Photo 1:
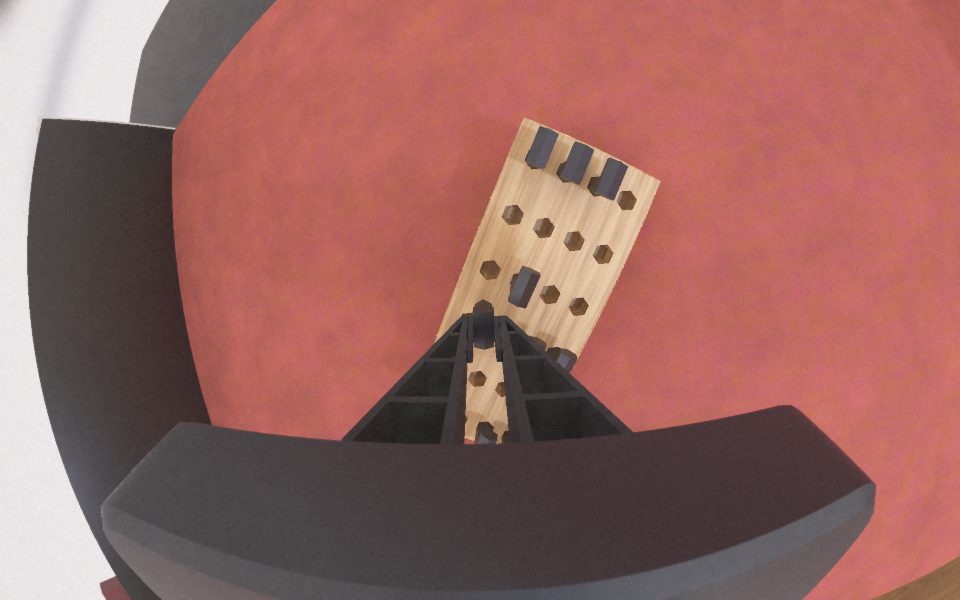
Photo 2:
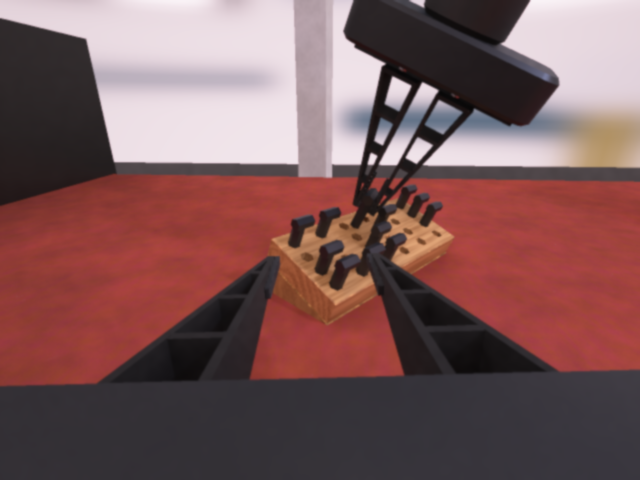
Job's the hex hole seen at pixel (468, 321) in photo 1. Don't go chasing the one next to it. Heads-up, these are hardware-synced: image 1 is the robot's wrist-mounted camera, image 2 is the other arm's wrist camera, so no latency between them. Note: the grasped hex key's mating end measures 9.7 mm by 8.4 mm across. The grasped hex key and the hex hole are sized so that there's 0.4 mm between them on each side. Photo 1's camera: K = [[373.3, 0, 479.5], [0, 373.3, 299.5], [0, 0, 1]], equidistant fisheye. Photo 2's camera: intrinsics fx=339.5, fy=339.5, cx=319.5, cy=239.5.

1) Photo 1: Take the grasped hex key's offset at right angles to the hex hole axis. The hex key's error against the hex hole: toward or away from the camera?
Toward

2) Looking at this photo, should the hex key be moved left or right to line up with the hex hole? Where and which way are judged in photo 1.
It should be moved left.

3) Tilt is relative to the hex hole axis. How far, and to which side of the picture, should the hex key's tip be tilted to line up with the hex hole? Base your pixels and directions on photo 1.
5° to the right

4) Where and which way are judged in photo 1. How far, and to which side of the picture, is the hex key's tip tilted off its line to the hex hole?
5° to the left

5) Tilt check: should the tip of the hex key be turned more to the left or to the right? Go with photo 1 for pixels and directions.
right

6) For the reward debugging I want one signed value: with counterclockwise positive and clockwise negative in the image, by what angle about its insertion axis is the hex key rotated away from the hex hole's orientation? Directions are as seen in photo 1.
23°
